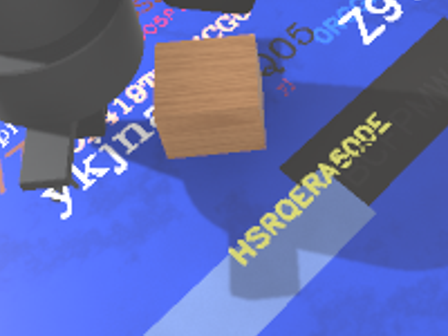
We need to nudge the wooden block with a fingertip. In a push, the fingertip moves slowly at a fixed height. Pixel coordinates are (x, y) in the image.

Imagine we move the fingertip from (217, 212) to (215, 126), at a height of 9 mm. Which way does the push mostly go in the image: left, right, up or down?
up

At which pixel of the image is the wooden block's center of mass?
(211, 96)

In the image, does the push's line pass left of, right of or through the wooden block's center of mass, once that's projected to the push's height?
Through it

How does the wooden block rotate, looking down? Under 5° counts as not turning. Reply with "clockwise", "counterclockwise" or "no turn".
no turn
